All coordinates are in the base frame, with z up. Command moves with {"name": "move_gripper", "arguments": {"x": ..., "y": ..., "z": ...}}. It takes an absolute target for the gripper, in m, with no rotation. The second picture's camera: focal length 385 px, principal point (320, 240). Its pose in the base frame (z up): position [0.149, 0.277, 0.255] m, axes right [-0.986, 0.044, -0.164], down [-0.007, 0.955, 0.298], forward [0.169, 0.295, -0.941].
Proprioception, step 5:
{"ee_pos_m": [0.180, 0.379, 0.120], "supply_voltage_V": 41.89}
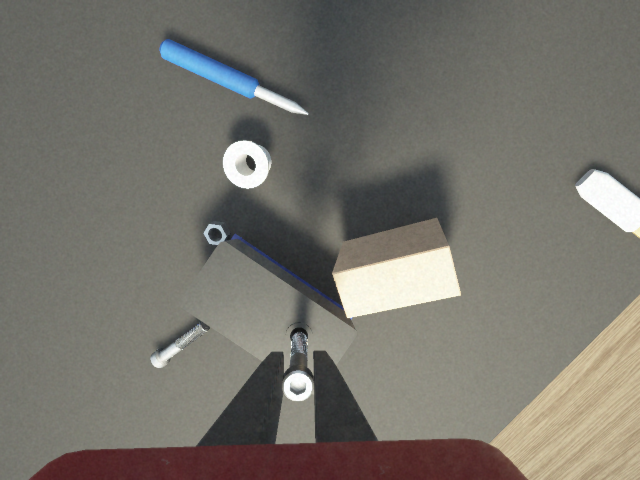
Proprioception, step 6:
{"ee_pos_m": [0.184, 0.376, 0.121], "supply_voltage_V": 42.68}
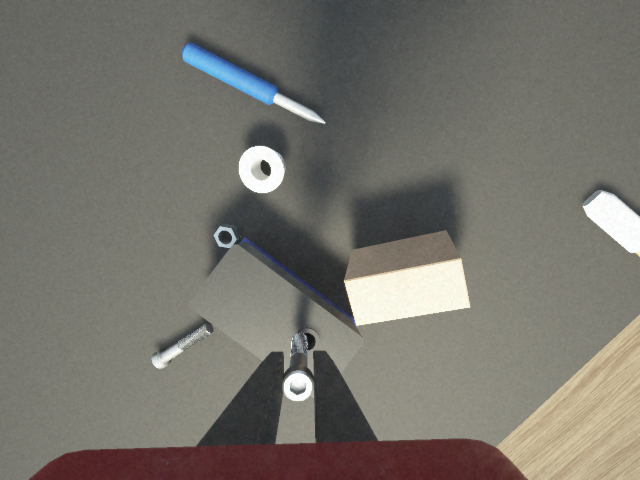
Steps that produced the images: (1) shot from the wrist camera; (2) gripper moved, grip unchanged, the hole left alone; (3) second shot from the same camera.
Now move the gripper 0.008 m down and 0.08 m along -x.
{"name": "move_gripper", "arguments": {"x": 0.104, "y": 0.376, "z": 0.113}}
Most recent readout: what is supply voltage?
42.68 V
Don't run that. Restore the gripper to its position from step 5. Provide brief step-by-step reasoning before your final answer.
Now at [0.184, 0.376, 0.121]
Move by [-0.004, 0.003, -0.001]
x: 0.184 - 0.004 = 0.180
y: 0.376 + 0.003 = 0.379
z: 0.121 - 0.001 = 0.120
Answer: {"name": "move_gripper", "arguments": {"x": 0.180, "y": 0.379, "z": 0.120}}
